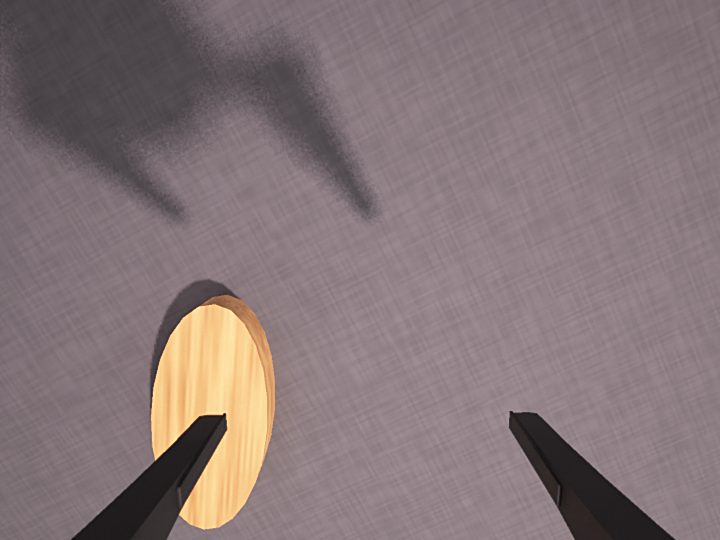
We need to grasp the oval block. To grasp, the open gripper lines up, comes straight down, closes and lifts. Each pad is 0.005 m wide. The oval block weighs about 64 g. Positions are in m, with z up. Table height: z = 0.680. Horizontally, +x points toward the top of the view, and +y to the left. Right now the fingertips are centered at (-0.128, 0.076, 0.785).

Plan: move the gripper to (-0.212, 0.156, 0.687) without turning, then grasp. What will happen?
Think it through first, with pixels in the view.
Open fingertips: (147, 465) and (290, 464)
Their height above the table: 0.007 m
Way in: clear.
The fingers overlap it by 0.012 m from their tips.
Width at the pads: 0.050 m
Once gripped, the pads press on it about 15° from head-on.
Weight: about 64 g
Center of mass: (215, 413), 0.032 m horizontally from the middle of where it's gripped
The pads can hold that.
Answer: It's held firmly, and lifts cleanly.

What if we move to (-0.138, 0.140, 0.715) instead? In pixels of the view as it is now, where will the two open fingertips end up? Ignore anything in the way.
(134, 356) and (308, 355)

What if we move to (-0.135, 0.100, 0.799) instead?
(113, 475) and (427, 473)

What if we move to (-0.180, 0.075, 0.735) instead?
(273, 470) and (460, 469)

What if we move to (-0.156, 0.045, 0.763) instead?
(341, 463) and (571, 461)
